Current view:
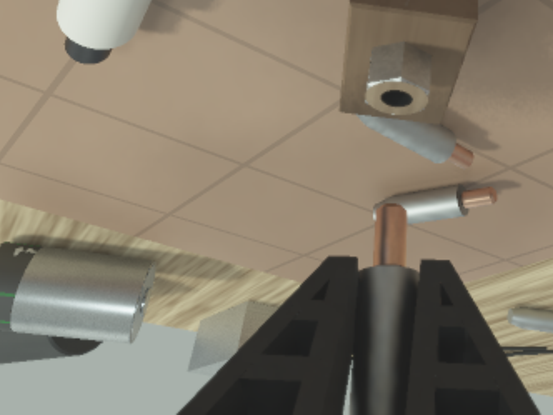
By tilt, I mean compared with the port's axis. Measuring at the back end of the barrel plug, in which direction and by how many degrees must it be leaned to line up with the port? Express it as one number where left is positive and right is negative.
+2.7°
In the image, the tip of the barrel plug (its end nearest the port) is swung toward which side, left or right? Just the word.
left
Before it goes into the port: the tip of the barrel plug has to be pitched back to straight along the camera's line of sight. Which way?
Away from the lens
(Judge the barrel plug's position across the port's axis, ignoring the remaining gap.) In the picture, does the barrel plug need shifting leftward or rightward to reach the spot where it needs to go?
It needs shifting leftward.
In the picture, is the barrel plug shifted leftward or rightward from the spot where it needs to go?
It's shifted rightward.
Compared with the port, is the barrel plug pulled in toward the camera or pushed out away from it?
Pushed out
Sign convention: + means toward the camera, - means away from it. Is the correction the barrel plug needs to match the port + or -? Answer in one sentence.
The correction is +.
